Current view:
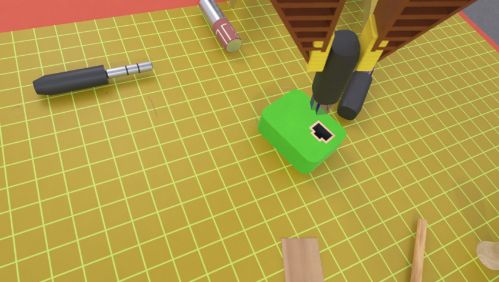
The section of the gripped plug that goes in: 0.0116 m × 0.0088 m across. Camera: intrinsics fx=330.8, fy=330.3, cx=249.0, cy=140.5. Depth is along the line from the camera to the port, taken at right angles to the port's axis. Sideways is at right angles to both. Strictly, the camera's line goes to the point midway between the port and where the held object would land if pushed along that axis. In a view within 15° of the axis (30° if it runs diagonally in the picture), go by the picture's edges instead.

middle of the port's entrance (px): (322, 131)
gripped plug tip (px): (320, 105)
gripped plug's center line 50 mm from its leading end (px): (342, 49)
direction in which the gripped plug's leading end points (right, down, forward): [0.01, 0.37, 0.93]
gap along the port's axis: 0.0249 m
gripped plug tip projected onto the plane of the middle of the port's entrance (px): (306, 129)
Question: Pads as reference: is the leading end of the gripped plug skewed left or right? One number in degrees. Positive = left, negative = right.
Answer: 0
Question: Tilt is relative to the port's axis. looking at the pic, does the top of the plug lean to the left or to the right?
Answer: left
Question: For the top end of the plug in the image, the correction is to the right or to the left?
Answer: right
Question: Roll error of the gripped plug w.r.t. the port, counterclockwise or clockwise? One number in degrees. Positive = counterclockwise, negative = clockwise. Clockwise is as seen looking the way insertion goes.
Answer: -37
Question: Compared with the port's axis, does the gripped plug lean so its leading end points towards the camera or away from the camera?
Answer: away
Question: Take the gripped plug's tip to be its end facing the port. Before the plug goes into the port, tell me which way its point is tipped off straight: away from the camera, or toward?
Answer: Away
